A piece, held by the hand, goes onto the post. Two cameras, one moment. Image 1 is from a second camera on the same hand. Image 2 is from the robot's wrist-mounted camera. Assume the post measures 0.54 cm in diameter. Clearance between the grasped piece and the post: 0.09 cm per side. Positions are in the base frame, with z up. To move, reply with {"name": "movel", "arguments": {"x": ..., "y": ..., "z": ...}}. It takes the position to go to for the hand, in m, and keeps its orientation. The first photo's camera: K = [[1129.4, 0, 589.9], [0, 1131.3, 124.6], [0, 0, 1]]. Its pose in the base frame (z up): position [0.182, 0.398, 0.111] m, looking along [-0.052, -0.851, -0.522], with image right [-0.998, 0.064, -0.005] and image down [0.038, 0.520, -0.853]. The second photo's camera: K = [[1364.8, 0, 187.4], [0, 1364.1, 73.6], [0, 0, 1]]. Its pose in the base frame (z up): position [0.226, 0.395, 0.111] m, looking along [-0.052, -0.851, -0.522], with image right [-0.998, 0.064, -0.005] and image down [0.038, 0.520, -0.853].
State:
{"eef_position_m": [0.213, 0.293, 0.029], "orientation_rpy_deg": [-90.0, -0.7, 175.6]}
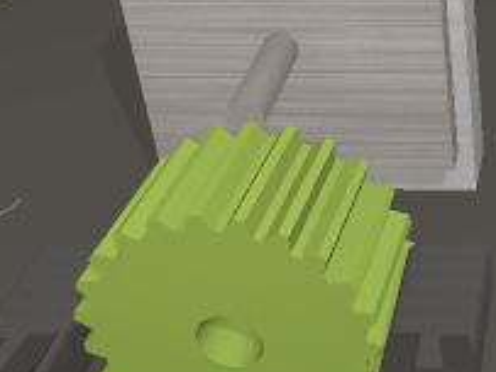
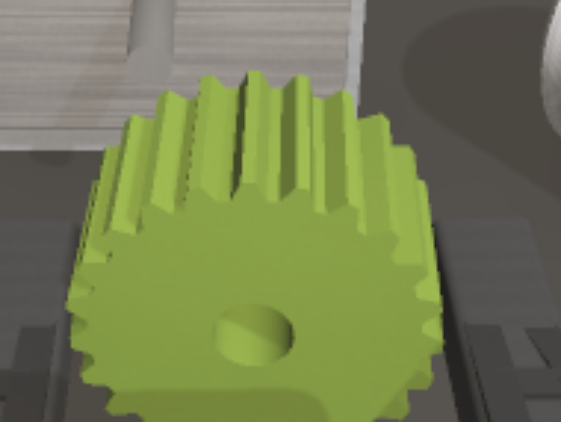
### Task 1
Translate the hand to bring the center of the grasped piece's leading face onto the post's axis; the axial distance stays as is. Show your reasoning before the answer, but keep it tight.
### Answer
Now at [0.213, 0.293, 0.029]
Move by [0.012, -0.001, 0.001]
x: 0.213 + 0.012 = 0.225
y: 0.293 - 0.001 = 0.292
z: 0.029 + 0.001 = 0.030
Answer: {"name": "movel", "arguments": {"x": 0.225, "y": 0.292, "z": 0.030}}
